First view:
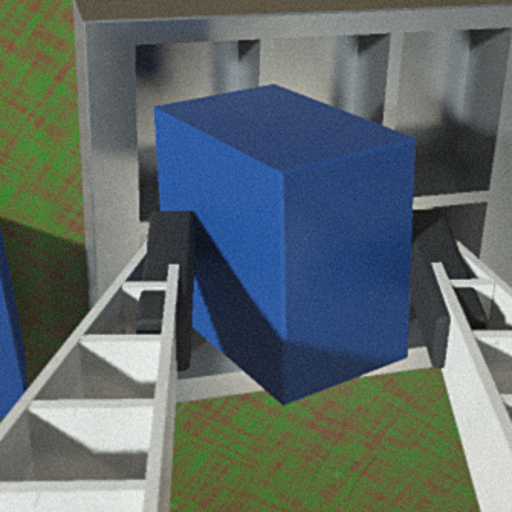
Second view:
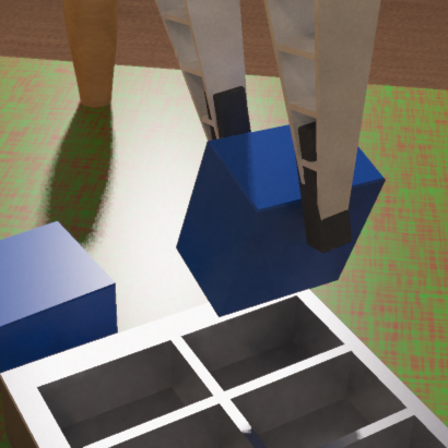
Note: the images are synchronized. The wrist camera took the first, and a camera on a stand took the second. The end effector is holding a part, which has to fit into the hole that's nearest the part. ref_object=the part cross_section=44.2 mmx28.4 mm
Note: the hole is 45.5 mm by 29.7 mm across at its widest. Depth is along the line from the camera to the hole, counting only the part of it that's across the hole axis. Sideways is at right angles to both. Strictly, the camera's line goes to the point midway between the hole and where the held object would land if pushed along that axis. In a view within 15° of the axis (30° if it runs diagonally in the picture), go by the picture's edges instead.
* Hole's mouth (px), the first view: (198, 133)
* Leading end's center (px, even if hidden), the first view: (218, 193)
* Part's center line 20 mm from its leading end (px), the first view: (268, 224)
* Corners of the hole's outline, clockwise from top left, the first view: (134, 44), (260, 39), (255, 212), (139, 222)
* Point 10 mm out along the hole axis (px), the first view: (207, 148)
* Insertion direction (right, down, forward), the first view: [-0.26, -0.41, 0.88]
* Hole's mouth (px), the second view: (262, 340)
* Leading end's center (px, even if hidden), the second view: (257, 265)
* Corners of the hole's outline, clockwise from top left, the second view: (180, 336), (296, 294), (345, 344), (223, 392)
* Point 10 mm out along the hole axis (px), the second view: (263, 316)
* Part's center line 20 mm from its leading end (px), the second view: (273, 222)
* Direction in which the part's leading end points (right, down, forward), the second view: [-0.26, 0.71, 0.65]
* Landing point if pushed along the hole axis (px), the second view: (254, 339)
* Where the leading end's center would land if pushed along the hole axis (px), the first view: (191, 142)
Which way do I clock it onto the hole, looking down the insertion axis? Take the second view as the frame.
Clockwise
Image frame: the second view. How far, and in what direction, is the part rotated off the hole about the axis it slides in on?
2 degrees counterclockwise
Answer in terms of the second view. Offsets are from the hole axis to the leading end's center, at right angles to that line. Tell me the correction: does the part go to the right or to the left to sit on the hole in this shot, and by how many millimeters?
To the right, 2.8 millimeters
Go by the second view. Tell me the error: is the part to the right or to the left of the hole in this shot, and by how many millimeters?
To the left, 2.8 millimeters
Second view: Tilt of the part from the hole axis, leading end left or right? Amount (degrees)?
13° left
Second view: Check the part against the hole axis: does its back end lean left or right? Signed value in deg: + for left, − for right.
-13
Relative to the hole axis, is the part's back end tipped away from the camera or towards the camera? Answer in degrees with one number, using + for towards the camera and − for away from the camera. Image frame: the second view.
12
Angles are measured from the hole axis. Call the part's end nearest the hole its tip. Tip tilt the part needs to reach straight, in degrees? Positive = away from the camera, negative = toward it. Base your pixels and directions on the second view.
-12°
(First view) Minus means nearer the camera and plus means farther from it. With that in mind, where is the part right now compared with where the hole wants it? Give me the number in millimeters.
+1.1 mm
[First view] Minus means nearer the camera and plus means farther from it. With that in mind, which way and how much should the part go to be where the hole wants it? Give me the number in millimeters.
-1.1 mm
